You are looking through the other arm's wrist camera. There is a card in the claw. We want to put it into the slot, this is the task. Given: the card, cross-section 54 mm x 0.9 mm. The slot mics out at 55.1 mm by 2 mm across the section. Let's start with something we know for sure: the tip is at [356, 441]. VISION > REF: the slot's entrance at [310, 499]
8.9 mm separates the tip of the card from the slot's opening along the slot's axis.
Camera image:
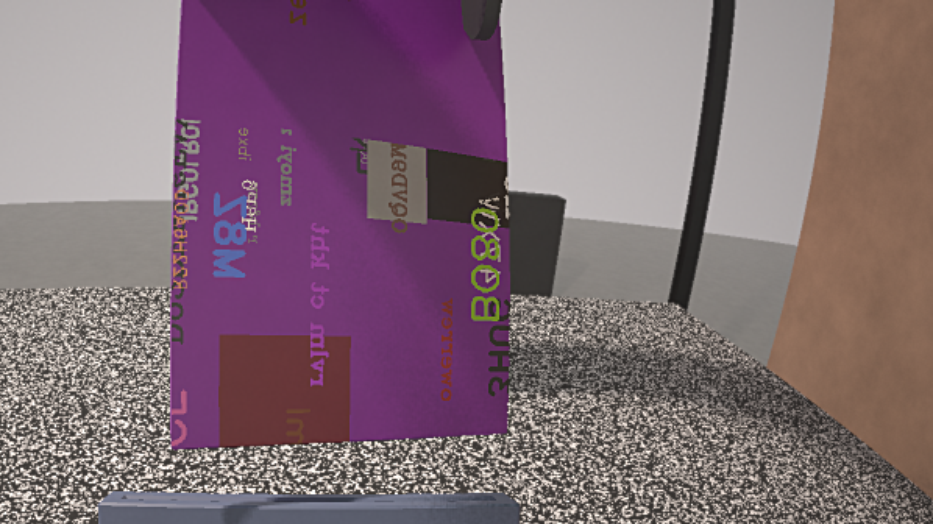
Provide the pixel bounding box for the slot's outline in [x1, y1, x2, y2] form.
[127, 495, 490, 499]
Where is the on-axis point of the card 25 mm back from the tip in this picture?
[357, 268]
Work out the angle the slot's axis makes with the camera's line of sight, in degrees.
78°
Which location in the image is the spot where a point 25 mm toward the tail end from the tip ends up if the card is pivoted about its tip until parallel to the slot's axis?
[357, 268]
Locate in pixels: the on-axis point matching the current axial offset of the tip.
[310, 440]
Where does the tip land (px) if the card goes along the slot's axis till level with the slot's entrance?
[355, 501]
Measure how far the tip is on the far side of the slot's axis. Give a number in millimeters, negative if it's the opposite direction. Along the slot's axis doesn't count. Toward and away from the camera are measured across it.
-0.7
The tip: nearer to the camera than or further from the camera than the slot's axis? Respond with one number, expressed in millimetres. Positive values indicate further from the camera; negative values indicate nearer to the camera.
-0.7
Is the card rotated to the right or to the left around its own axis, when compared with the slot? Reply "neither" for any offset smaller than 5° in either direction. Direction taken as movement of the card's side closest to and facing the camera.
right
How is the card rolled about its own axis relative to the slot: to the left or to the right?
right
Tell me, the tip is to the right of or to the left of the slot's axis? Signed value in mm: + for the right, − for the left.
6.6
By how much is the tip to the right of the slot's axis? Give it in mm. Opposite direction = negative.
6.6
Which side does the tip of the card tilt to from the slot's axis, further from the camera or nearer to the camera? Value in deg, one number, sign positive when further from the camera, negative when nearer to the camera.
0
